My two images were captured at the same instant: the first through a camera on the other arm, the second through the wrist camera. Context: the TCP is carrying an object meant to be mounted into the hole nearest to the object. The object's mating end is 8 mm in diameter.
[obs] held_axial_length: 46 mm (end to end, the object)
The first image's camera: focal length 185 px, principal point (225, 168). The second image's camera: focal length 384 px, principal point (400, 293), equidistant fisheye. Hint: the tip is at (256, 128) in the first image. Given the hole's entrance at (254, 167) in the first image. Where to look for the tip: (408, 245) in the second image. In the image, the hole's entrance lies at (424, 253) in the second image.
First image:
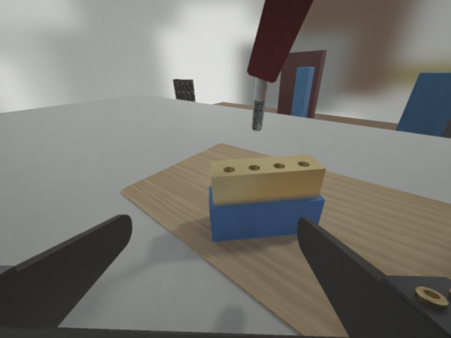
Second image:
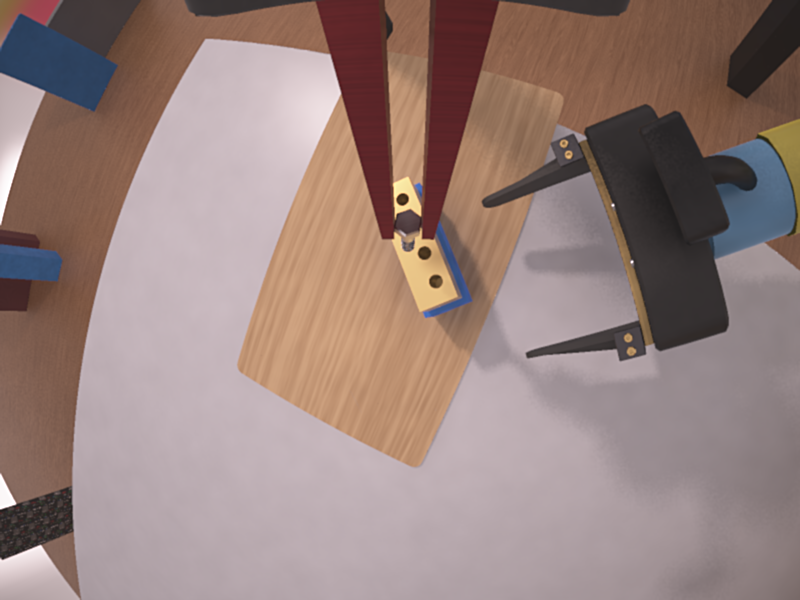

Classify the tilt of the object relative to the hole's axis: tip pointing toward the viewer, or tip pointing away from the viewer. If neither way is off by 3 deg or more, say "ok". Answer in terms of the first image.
away
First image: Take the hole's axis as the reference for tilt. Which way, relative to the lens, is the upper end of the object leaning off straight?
Toward the lens
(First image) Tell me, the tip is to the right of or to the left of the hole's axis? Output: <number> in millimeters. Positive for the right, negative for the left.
0.6
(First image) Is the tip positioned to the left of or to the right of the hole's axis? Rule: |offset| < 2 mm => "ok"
ok
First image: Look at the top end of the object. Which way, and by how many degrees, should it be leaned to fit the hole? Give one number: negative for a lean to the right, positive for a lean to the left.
+3°
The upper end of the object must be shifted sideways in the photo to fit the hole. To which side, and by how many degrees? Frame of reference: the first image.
Left, 3°
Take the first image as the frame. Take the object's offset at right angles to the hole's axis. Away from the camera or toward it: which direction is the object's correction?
Toward the camera.
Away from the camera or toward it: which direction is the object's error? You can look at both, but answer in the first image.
Away from the camera.
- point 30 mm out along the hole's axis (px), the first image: (255, 131)
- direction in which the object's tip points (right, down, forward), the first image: [0.02, 0.72, 0.69]
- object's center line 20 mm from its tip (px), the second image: (408, 236)
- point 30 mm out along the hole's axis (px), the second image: (414, 246)
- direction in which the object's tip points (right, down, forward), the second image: [0.02, 0.12, 0.99]
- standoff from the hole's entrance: 31.1 mm
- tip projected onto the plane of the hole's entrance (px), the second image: (419, 253)
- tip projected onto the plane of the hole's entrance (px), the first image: (255, 165)
